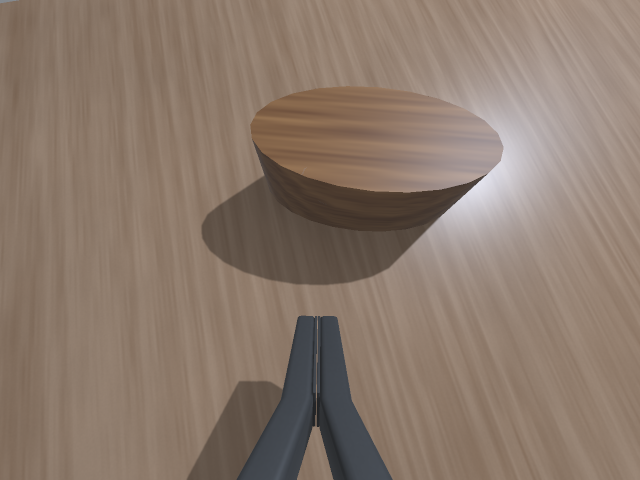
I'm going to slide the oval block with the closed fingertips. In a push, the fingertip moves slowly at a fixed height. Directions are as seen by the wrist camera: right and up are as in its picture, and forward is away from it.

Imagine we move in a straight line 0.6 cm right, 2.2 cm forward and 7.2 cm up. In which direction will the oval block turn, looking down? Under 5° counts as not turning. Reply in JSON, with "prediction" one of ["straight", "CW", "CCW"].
{"prediction": "CW"}

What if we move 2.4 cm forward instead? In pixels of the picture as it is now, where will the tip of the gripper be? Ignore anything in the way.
(317, 313)

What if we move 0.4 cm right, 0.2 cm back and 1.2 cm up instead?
(331, 296)

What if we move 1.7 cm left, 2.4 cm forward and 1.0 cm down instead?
(276, 337)

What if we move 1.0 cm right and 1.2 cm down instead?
(347, 368)

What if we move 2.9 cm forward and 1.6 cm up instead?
(318, 272)
